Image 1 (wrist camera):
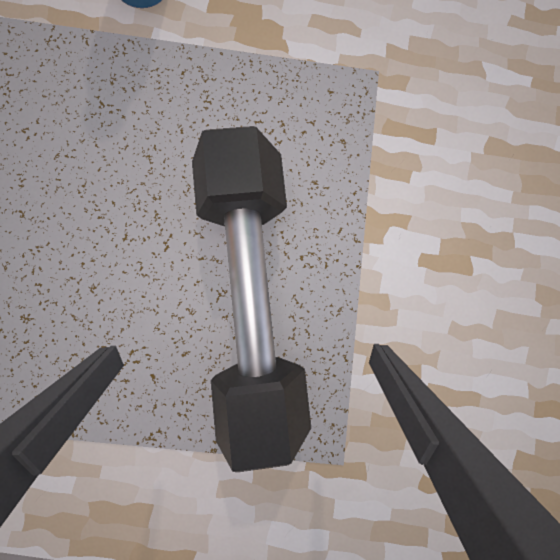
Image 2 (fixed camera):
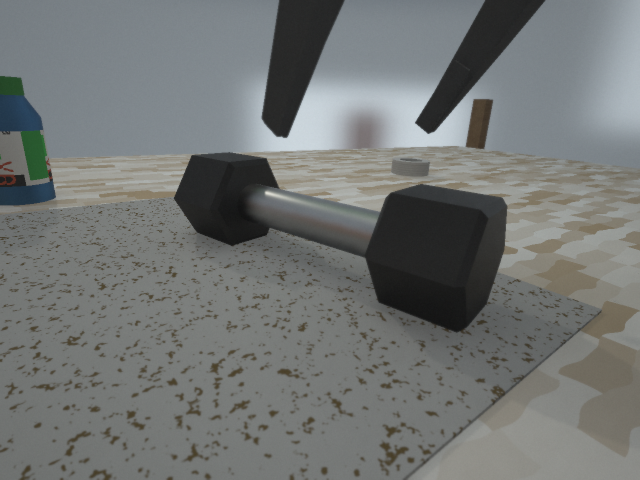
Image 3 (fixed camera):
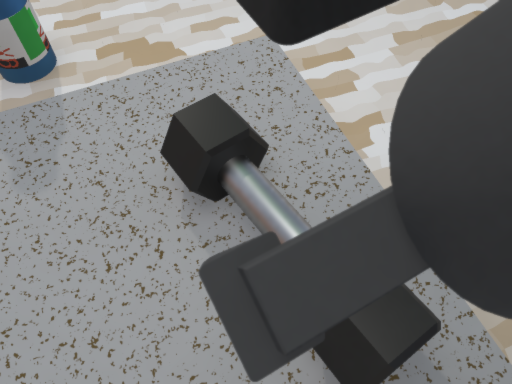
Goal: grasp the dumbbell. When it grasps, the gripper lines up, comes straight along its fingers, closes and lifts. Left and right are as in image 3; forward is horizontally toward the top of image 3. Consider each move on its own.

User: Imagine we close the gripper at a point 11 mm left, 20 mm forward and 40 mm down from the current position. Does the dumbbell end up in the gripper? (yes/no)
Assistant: no

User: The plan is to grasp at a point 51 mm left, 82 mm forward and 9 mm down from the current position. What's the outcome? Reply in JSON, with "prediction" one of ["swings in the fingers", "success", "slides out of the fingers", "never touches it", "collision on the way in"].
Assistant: {"prediction": "never touches it"}

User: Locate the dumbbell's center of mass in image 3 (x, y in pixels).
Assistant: [282, 226]

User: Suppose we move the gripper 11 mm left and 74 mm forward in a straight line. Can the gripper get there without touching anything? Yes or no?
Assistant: Yes
